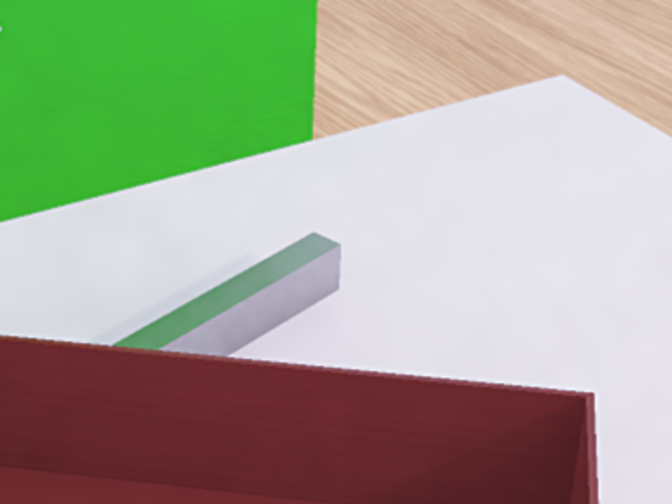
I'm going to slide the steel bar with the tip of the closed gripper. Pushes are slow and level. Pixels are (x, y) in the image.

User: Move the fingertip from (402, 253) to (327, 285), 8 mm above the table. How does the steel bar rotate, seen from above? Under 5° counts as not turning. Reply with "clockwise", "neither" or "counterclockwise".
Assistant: neither

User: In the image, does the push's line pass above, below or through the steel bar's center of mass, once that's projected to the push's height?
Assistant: Through it

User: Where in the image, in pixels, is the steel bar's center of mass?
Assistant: (231, 315)

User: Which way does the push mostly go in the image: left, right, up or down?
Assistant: left
